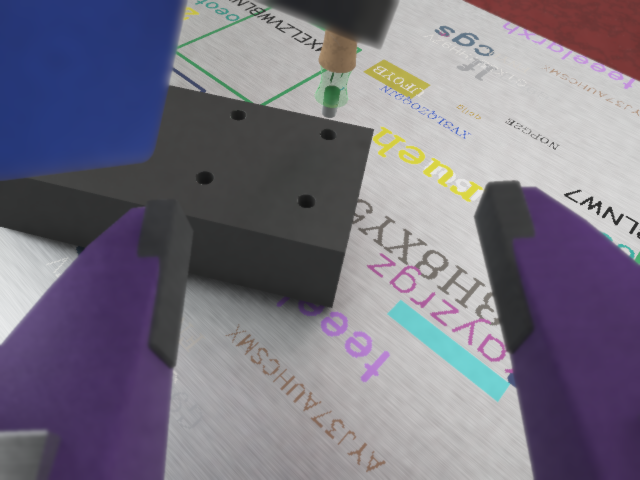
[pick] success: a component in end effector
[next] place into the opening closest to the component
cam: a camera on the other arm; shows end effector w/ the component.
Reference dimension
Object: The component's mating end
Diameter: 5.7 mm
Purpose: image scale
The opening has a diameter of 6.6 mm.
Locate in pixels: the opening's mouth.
(328, 134)
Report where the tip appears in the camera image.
(328, 113)
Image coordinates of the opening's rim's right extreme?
(336, 135)
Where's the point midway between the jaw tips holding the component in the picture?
(351, 4)
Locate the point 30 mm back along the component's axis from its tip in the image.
(340, 40)
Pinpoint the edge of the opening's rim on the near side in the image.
(327, 139)
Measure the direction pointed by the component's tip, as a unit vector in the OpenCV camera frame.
[-0.11, 0.61, 0.79]
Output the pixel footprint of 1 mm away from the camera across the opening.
1.6
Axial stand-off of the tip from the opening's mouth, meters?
0.012 m
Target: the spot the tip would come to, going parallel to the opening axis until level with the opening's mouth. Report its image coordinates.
(325, 137)
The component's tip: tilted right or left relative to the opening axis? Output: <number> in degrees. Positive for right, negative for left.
-1.5
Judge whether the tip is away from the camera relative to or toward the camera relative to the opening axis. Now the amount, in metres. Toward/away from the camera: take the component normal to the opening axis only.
toward, 0.002 m
